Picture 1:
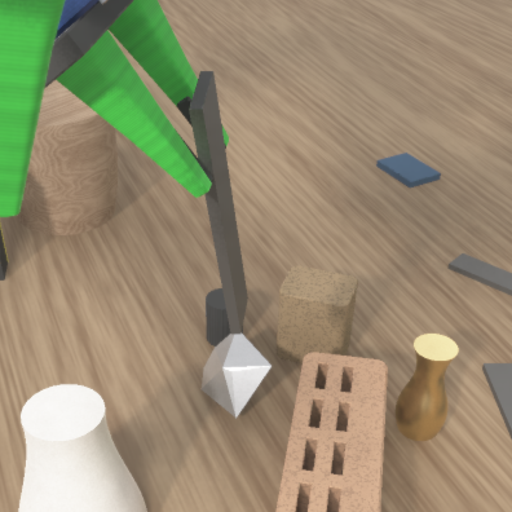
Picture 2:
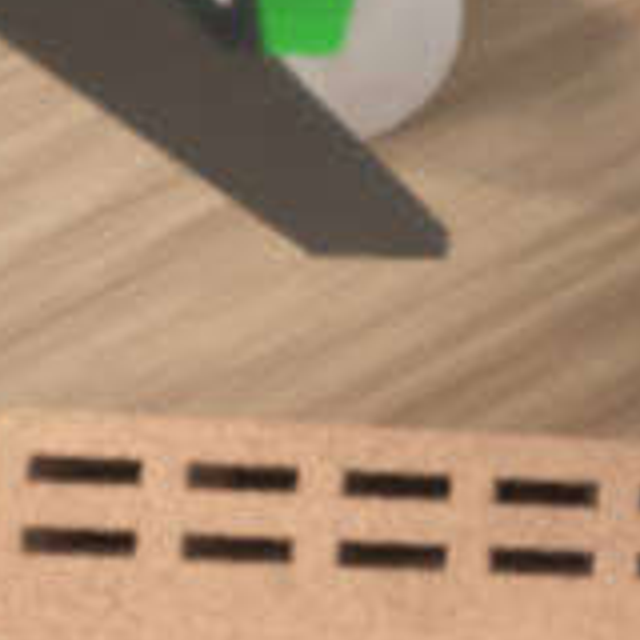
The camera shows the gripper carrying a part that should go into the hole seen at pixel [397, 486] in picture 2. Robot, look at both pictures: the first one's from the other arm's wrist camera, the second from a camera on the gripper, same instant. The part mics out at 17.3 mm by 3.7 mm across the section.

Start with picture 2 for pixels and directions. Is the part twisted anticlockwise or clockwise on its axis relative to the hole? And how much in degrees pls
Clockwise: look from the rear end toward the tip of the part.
1° anticlockwise

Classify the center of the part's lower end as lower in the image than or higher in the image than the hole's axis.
Higher

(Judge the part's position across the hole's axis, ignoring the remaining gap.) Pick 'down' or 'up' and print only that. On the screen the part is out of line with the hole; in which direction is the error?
up

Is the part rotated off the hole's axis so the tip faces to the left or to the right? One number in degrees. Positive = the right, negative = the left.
+13

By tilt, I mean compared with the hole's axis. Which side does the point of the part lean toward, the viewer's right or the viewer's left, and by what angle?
The viewer's right, 13°

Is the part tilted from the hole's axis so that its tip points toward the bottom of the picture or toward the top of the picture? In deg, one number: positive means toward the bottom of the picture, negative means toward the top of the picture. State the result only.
+6

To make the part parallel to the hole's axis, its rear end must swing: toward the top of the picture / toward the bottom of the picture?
Down
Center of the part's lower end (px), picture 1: [239, 316]
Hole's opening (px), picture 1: [310, 453]
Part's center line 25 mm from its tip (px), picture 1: [231, 267]
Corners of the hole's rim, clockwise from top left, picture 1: [307, 437], [317, 439], [313, 470], [302, 468]
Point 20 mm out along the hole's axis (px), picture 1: [313, 418]
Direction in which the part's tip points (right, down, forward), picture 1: [0.12, 0.59, 0.80]
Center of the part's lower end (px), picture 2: [382, 244]
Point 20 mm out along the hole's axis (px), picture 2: [387, 487]
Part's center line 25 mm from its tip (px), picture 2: [310, 185]
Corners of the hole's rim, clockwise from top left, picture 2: [343, 469], [452, 475], [450, 502], [341, 497]
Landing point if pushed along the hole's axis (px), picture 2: [414, 306]
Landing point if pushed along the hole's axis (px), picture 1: [237, 442]
